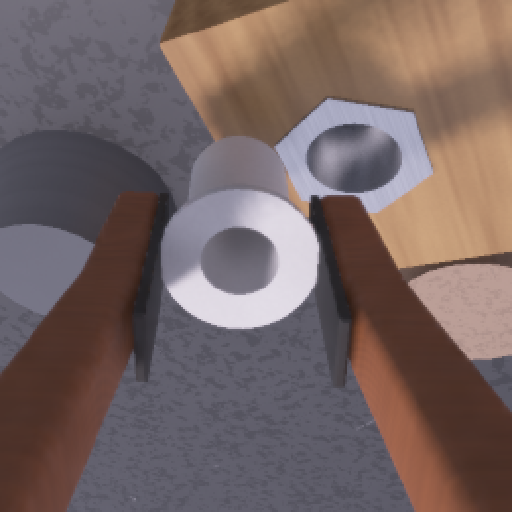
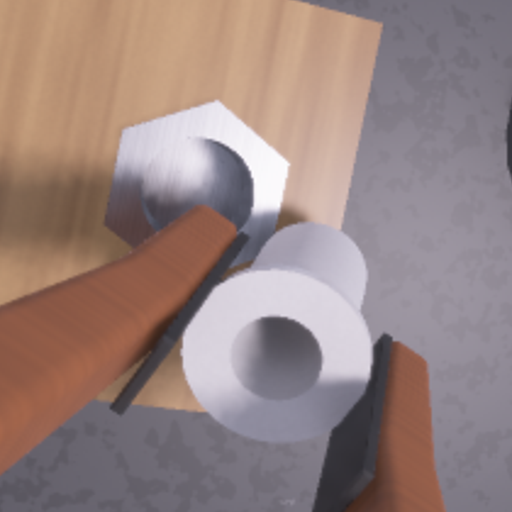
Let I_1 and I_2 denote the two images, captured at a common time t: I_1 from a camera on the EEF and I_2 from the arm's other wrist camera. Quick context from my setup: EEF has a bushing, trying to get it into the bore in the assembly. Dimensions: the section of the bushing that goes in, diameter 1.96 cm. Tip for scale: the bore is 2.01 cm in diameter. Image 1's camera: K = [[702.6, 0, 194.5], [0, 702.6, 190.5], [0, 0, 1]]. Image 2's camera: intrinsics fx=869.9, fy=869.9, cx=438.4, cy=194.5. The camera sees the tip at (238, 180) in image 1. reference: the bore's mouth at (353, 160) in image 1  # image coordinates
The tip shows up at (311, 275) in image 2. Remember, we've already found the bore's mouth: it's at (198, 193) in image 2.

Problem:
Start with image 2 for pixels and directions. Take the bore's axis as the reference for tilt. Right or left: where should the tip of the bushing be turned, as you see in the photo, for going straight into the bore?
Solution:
left
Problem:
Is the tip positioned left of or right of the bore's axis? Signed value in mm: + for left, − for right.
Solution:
-18.6
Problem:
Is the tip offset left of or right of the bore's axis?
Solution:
right
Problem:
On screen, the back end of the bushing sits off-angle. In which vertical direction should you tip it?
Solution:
Up
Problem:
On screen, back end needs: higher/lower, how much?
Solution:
Higher, 12°
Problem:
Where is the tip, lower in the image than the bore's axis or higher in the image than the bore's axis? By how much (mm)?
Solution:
lower, 14.4 mm
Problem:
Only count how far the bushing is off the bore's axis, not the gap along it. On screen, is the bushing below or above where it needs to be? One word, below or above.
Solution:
below
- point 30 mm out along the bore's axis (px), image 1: (350, 268)
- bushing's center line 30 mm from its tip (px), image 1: (239, 251)
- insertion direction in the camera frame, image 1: [0.18, -0.70, 0.69]
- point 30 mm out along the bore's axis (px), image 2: (208, 204)
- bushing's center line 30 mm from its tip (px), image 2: (281, 347)
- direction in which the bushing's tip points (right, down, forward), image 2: [0.01, -0.26, 0.97]
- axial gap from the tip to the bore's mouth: 10.1 mm
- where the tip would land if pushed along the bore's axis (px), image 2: (302, 267)
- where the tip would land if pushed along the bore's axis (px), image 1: (244, 148)
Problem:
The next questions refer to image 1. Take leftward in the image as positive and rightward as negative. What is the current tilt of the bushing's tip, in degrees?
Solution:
7°
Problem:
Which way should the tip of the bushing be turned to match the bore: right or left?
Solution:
Right
